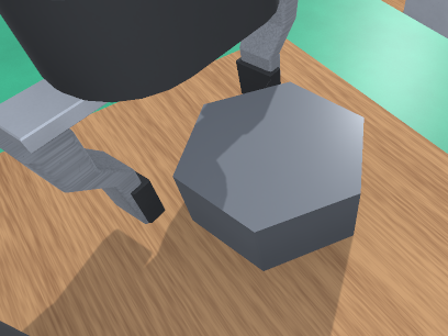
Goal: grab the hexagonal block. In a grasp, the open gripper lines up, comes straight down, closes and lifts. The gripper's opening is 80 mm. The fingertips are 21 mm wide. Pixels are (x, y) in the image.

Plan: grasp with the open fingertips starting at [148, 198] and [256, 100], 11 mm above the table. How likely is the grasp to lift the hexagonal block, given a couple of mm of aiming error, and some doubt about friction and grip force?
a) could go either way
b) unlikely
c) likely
b
